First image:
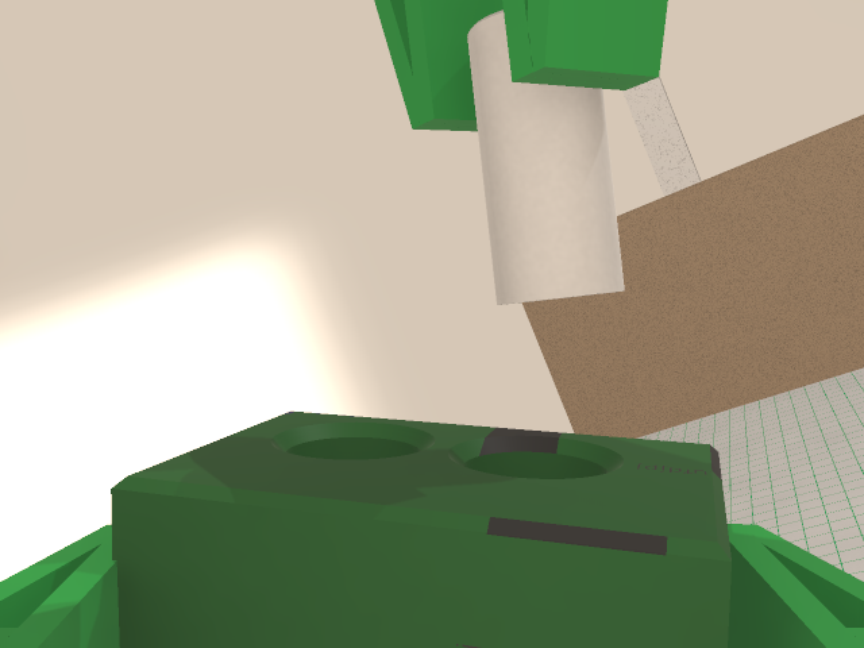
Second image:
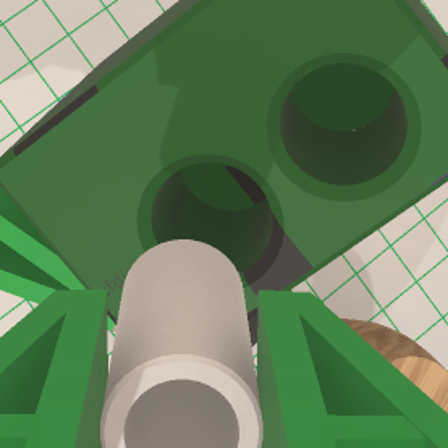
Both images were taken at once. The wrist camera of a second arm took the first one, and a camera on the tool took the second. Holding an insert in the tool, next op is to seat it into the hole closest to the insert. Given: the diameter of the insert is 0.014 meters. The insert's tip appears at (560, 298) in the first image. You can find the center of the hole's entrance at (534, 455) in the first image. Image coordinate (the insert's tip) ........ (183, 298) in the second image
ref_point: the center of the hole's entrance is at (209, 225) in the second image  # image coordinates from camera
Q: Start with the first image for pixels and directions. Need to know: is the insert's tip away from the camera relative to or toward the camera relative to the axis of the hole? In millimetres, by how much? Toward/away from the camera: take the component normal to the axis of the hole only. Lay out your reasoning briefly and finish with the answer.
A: The first image: tip at (560, 298), hole at (534, 455)
The second image: tip at (183, 298), hole at (209, 225)
Let g be the gap along the axis, d the offset away from the first image's camera, and s the offset to the right in the first image
s ≈ 2.3 mm
In the first image it looks 17.2 mm out along the axis: 0.97 g + 0.24 d = 17.2
In the second image it looks -0.4 mm across the axis (right is positive): 0.9 d - 0.43 s = -0.4
Solving: g = 17.6 mm, d = 0.7 mm
=> away, 0.7 mm

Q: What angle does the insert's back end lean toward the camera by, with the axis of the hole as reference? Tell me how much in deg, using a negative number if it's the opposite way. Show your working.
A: If it were straight, the insert would be seen about 87° from end-on
It's seen about 90° from end-on
Its back end leans 90 - 87 = 3° away from the camera, so its tip points toward the camera
=> -3

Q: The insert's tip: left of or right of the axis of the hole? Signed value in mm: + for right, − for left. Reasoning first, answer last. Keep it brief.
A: Tip at (560, 298), hole at (534, 455)
Gap along the axis ≈ 17.6 mm
Pushed straight in, it lands at (555, 454)
Its miss has a component of 20.5 px right
Scale that way ≈ 9.02 px/mm
Offset = 20.5 / 9.02 = 2.3 mm
=> 2.3
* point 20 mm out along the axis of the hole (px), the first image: (539, 276)
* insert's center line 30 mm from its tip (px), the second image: (181, 432)
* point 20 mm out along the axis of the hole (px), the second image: (189, 290)
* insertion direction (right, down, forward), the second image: [0.12, -0.20, 0.97]
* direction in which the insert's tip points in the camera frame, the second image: [-0.02, -0.15, 0.99]
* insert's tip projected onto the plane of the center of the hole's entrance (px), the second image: (201, 240)
